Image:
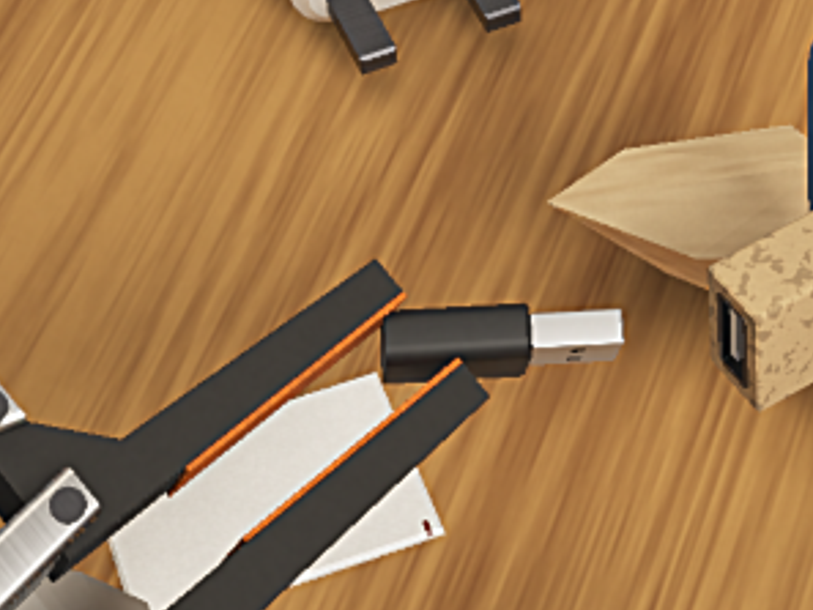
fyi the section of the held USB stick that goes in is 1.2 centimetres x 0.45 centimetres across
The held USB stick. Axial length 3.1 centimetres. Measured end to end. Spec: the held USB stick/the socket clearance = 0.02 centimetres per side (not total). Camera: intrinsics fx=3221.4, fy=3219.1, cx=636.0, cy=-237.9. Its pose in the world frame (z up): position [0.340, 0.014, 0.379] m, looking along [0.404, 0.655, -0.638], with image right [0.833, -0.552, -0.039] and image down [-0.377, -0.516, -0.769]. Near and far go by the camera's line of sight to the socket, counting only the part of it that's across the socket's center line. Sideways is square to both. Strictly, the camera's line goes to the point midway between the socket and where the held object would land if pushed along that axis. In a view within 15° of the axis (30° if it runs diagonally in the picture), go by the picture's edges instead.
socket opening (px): (732, 340)
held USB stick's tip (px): (618, 334)
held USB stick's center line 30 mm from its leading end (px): (388, 347)
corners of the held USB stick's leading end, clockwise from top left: (621, 308), (624, 343), (614, 360), (612, 327)
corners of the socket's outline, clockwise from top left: (720, 297), (742, 321), (744, 383), (722, 359)
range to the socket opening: 42.7 cm
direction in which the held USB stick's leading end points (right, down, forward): [0.99, -0.03, 0.13]
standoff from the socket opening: 12 mm
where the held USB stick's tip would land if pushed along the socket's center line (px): (692, 295)
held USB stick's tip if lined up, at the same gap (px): (657, 381)
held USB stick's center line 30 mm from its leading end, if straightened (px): (420, 441)
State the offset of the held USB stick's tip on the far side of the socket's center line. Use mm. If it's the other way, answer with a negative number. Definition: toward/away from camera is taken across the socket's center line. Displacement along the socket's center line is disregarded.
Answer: +5
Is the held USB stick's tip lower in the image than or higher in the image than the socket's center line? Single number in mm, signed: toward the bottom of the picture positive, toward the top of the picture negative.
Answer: -8
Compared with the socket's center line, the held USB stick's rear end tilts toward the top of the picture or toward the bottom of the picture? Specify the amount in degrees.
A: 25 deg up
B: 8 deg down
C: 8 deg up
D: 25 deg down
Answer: A
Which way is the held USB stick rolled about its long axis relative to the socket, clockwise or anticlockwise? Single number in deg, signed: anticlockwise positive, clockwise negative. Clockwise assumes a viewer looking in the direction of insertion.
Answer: -31
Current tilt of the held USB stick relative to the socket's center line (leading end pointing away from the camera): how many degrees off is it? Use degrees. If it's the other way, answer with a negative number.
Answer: -12
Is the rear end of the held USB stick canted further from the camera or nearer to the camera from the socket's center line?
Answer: further
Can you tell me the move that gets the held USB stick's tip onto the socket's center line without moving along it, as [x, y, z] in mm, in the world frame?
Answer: [0.0, -9.4, -0.1]
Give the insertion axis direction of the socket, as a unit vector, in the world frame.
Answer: [1.00, 0.00, 0.00]
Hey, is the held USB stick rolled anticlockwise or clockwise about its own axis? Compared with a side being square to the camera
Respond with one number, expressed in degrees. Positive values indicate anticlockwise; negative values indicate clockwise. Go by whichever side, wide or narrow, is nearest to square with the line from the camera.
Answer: +11
